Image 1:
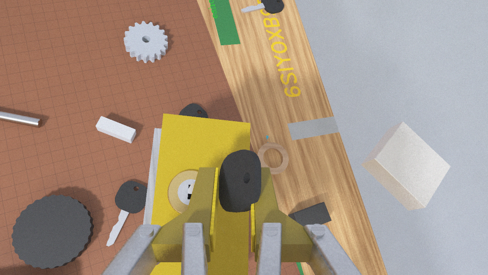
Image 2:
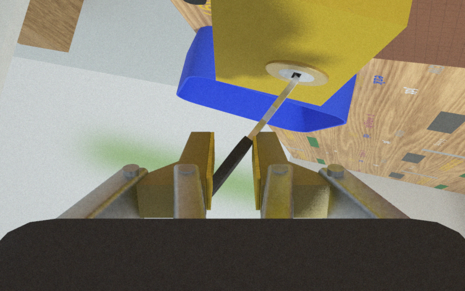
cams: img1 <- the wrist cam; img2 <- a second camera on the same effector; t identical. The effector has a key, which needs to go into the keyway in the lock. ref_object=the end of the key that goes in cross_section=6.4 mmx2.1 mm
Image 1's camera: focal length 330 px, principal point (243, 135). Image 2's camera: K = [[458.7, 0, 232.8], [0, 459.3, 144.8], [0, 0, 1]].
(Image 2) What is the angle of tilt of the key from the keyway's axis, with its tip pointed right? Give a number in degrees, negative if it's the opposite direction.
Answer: 23.7
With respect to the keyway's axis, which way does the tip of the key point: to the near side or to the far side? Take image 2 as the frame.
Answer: far side
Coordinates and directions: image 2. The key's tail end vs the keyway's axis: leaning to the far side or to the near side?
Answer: near side
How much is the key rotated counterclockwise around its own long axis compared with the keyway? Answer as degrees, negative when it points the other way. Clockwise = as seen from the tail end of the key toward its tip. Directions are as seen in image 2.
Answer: 1.1
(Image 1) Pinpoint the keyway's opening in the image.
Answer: (190, 192)
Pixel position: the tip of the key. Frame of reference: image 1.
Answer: (189, 191)
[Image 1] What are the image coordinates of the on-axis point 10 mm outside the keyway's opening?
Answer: (192, 188)
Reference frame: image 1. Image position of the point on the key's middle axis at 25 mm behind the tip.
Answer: (219, 185)
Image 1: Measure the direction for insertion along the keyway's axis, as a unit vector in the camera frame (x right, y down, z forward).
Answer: [-0.24, 0.32, 0.92]
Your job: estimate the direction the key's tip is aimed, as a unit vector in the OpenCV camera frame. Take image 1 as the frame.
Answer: [-0.61, 0.24, 0.76]
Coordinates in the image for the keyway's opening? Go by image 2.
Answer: (296, 75)
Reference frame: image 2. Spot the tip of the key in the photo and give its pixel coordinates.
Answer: (297, 77)
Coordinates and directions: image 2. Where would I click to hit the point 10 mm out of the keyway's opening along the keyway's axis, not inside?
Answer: (289, 103)
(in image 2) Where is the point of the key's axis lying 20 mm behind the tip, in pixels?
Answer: (262, 123)
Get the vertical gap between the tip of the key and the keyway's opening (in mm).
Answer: 0.6
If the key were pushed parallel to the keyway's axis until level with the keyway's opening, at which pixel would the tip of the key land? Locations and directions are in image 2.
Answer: (297, 76)
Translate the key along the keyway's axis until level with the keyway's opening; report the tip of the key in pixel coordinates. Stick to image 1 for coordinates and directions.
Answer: (189, 191)
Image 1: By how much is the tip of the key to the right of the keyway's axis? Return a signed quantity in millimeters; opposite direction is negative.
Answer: -0.6
